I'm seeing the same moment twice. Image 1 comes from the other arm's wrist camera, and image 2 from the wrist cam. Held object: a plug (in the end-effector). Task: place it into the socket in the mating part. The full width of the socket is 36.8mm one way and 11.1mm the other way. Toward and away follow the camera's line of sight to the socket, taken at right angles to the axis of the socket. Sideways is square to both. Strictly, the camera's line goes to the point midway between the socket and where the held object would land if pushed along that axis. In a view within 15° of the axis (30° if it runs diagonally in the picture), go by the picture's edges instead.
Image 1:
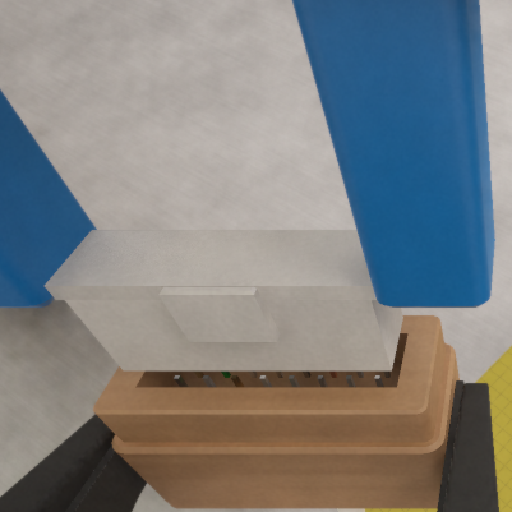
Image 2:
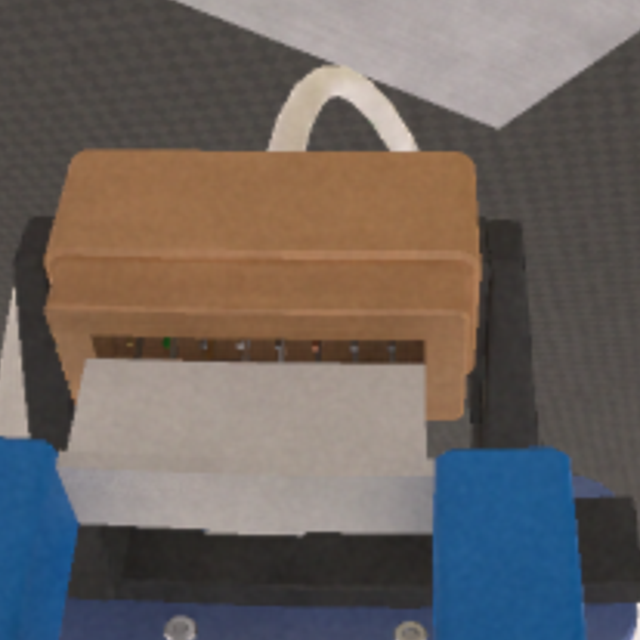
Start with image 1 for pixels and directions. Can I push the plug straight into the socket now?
Yes. It's lined up and straight, so push it straight in.
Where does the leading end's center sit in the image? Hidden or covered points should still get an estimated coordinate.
(269, 344)
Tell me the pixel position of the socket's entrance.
(277, 359)
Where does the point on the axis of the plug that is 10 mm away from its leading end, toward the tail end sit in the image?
(240, 287)
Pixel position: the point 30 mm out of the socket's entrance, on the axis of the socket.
(172, 153)
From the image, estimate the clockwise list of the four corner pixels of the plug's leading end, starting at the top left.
(157, 319), (403, 319), (392, 372), (124, 372)
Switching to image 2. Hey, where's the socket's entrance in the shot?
(259, 369)
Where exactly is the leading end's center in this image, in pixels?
(257, 390)
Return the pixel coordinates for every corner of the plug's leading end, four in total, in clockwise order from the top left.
(86, 356), (425, 362), (423, 420), (104, 414)
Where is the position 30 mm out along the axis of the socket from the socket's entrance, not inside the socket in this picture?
(237, 611)
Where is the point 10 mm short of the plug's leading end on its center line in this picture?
(250, 466)
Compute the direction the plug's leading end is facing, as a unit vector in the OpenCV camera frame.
[0.00, -0.65, 0.76]
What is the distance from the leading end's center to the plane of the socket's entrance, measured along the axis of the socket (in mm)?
2.9 mm
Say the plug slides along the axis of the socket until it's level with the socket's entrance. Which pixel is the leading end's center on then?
(259, 369)
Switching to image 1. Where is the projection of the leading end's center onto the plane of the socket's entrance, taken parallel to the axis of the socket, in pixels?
(277, 359)
